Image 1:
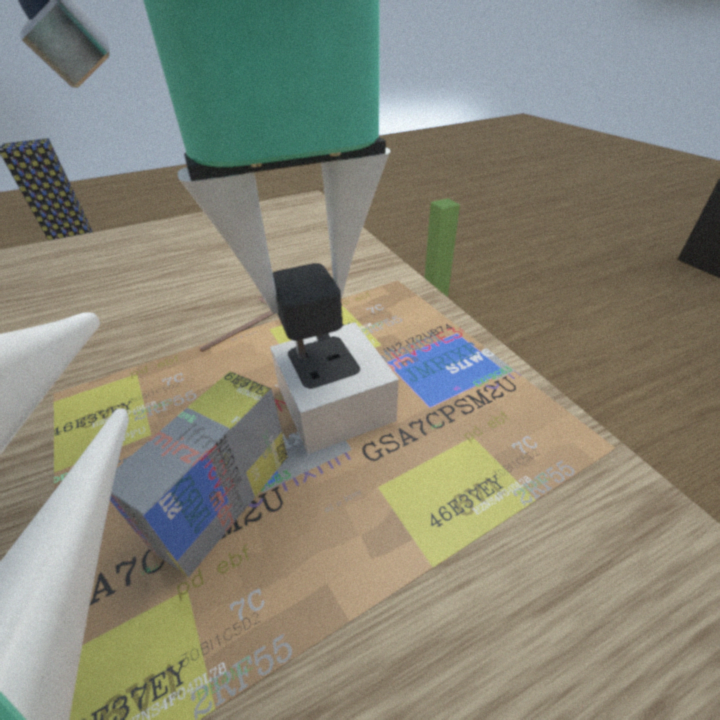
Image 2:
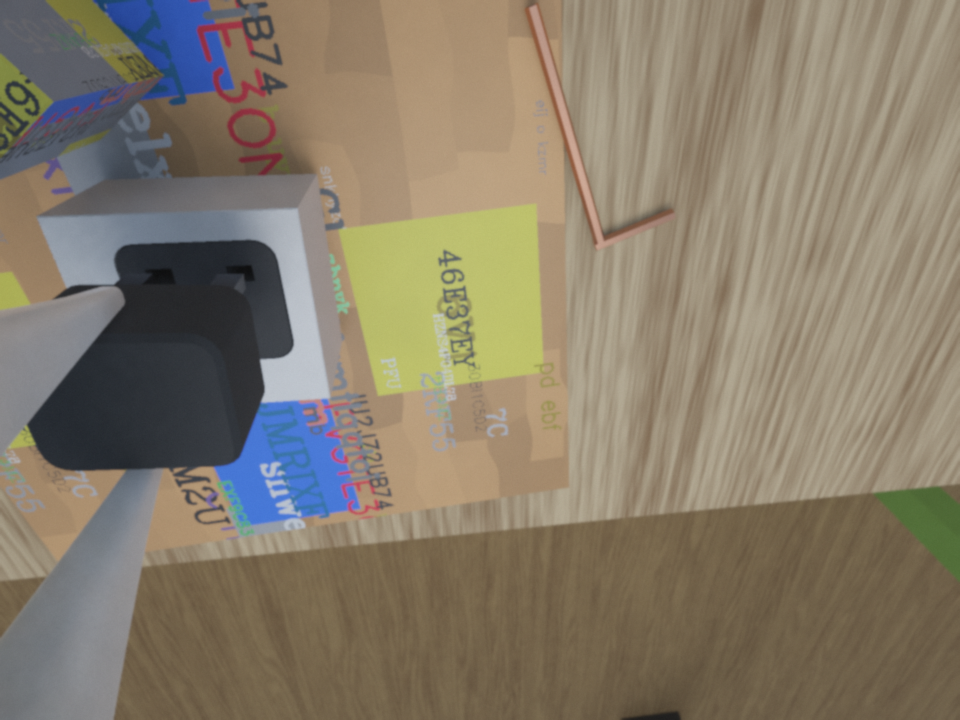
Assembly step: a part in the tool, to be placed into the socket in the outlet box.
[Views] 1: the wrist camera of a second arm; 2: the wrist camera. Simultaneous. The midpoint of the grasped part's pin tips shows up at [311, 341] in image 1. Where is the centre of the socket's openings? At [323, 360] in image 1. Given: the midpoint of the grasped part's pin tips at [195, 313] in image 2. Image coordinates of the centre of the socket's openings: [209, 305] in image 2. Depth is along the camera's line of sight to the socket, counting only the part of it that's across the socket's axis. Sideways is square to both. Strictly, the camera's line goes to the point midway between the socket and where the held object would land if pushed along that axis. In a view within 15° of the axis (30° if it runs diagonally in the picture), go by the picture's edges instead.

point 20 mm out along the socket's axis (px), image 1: [320, 336]
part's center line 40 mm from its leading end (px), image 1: [304, 286]
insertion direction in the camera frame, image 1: [0.03, 0.75, 0.66]
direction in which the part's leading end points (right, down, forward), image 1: [0.03, 0.75, 0.66]
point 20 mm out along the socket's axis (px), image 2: [186, 338]
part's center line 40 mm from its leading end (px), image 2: [132, 400]
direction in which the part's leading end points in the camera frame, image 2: [-0.11, -0.52, 0.85]
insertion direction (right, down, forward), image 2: [-0.11, -0.52, 0.85]
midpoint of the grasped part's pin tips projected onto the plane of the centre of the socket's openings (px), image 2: [213, 288]
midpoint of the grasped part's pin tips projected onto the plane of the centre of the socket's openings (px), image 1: [314, 360]

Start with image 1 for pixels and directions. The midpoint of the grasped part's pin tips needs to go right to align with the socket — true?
yes

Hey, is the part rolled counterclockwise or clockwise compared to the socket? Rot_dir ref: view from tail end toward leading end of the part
clockwise

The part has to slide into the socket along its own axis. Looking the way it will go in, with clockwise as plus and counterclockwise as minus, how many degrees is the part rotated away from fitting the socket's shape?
+3°

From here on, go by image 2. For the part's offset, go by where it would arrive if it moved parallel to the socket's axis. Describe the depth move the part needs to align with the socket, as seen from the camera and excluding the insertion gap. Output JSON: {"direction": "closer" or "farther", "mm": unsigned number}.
{"direction": "farther", "mm": 5.4}

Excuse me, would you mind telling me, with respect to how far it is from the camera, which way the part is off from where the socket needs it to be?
Too near the camera
